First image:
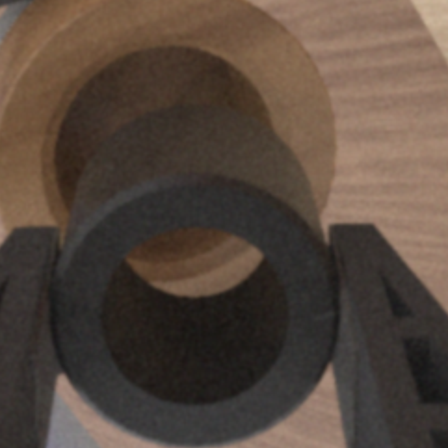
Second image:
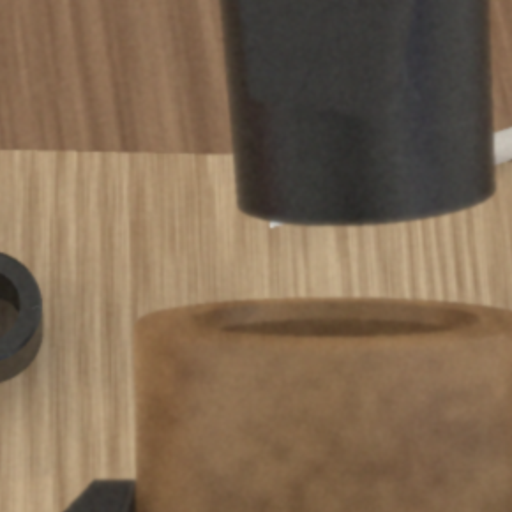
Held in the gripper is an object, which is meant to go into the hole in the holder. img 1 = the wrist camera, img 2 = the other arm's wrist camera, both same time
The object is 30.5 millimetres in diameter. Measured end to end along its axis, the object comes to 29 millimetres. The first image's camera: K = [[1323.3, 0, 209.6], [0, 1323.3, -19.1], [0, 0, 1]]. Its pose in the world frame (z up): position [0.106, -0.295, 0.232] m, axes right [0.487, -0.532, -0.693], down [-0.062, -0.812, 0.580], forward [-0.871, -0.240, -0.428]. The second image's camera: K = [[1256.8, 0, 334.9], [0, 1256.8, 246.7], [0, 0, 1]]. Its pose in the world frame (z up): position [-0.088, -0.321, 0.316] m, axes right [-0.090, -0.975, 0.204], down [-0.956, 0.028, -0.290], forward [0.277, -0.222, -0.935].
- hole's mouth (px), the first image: (169, 159)
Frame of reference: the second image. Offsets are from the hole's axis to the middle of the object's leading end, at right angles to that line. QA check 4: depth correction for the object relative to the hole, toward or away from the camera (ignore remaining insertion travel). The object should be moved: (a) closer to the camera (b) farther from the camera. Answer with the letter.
b
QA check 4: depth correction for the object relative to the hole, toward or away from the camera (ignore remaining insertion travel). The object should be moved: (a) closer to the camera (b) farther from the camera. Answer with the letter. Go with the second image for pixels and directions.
b
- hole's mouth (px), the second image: (335, 317)
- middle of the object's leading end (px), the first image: (194, 222)
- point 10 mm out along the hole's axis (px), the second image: (335, 234)
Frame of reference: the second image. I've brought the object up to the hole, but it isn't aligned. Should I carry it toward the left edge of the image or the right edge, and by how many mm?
The left edge, 3.6 mm
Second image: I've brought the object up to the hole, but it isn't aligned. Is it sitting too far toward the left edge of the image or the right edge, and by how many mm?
The right edge, 3.6 mm
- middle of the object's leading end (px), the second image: (365, 194)
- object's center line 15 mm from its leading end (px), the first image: (194, 267)
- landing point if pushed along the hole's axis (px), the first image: (171, 186)
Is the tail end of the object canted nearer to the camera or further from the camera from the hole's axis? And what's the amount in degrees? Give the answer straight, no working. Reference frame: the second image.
nearer, 11 degrees
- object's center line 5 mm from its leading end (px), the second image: (363, 152)
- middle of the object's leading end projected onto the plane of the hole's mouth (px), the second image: (365, 318)
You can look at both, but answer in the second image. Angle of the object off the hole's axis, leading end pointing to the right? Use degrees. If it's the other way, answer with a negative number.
4
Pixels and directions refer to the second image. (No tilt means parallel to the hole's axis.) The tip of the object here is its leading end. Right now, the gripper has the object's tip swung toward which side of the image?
Right
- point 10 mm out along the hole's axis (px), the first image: (184, 182)
